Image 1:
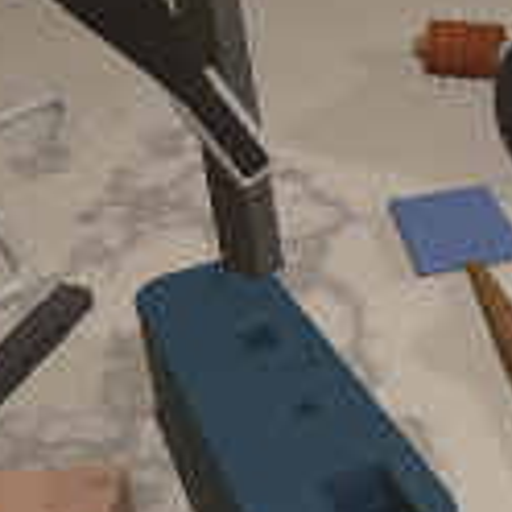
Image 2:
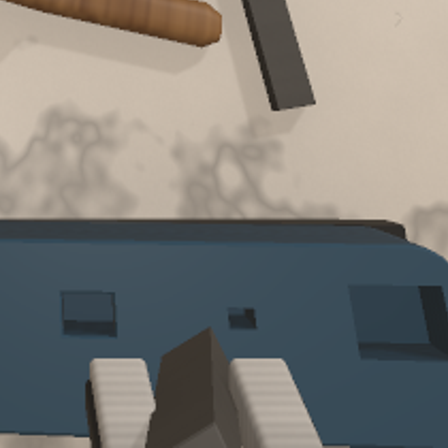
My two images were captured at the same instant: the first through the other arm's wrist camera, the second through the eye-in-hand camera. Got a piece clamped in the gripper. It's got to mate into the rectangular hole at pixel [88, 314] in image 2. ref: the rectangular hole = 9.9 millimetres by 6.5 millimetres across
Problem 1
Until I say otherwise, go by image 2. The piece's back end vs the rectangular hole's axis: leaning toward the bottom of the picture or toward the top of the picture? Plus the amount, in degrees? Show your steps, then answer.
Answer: Tip at (196,361)
30 mm back along its center line: (195,413)
If it were straight, that would be at (223,419)
The difference has a component of 4.9 px toward the top of the picture
At about 9.88 px/mm, that's 4.9 / 9.88 = 0.5 mm
Its back end leans asin(0.5 / 30) = 1° that way, so its tip points toward the bottom of the picture
Answer: 1° up
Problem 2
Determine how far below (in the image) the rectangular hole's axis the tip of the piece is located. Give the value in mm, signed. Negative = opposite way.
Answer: 2.1
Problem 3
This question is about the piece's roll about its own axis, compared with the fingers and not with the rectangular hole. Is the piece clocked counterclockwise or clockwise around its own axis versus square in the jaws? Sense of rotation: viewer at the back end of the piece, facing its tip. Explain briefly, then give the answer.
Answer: Across its tip, its midline runs from (171,376) to (220,346)
Square in the fingers, that would run from (167,360) to (226,363)
So it's rolled about 27° counterclockwise
Answer: Counterclockwise
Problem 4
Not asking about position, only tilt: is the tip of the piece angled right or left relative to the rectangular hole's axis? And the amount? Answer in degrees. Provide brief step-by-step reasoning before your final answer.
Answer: Tip at (196,361)
30 mm back along its center line: (195,413)
If it were straight, that would be at (223,419)
The difference has a component of 27.7 px left
At about 7.72 px/mm, that's 27.7 / 7.72 = 3.6 mm
Its back end leans asin(3.6 / 30) = 7° that way, so its tip points right
Answer: 7° right
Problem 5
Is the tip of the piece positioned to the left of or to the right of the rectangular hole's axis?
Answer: Right
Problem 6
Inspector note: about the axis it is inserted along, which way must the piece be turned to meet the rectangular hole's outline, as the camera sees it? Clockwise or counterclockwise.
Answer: clockwise
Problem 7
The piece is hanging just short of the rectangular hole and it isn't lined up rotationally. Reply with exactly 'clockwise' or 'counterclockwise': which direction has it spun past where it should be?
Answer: counterclockwise
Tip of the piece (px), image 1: (254,270)
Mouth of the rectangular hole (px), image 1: (255,336)
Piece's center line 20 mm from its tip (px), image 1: (234,159)
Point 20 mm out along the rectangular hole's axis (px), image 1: (239,243)
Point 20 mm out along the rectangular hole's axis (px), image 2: (88,339)
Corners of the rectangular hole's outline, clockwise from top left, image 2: (61,293), (113,294), (115,337), (62,335)
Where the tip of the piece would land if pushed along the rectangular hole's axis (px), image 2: (182,331)
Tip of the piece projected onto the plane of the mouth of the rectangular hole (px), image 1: (272,381)
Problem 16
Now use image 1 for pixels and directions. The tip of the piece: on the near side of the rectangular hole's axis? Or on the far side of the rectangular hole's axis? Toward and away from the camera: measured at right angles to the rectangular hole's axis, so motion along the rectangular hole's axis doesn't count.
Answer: Near side
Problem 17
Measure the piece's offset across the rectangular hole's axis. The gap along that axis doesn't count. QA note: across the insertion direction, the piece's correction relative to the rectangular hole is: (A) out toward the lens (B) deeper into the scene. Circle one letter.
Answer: B
